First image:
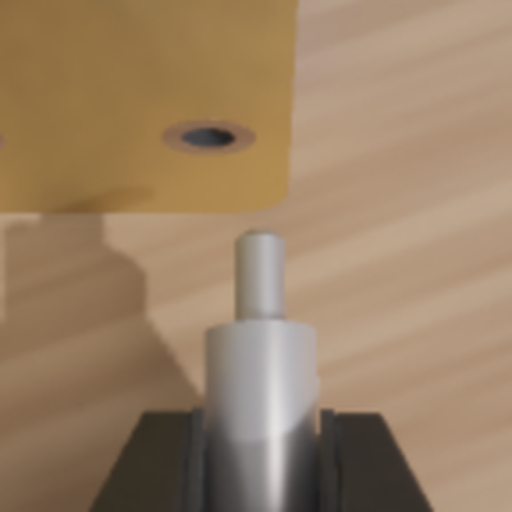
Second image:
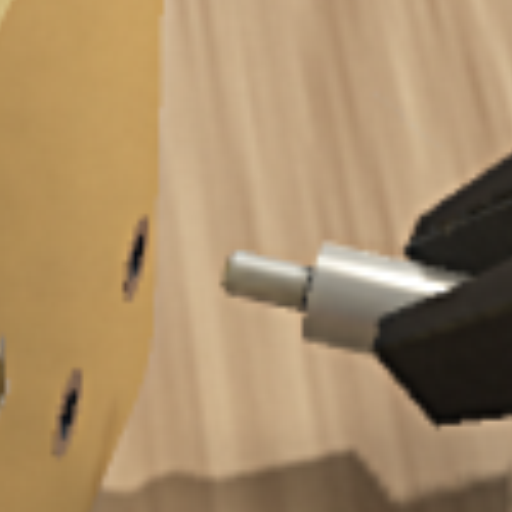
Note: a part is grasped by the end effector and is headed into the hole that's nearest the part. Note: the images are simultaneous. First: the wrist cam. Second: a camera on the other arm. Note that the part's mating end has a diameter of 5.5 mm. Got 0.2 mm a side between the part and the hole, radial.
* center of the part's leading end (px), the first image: (259, 234)
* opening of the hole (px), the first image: (208, 137)
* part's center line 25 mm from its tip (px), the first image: (261, 461)
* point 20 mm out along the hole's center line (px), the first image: (207, 314)
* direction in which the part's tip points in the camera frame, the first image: [-0.01, -0.97, 0.24]
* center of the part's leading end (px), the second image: (225, 270)
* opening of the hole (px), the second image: (136, 258)
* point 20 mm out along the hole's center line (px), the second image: (299, 291)
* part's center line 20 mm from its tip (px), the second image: (386, 308)
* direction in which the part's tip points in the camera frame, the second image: [-0.96, -0.24, 0.17]
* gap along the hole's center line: 9.7 mm
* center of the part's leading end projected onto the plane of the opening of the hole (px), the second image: (148, 255)
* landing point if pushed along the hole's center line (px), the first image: (258, 151)
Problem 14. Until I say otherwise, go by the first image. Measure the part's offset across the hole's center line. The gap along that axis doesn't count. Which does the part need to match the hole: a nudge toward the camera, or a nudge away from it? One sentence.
It needs a nudge toward the camera.
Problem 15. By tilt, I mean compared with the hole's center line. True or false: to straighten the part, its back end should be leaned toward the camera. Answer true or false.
true
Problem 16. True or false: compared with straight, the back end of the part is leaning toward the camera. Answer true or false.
false
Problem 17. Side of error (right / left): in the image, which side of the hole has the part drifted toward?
Right
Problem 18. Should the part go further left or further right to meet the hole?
left
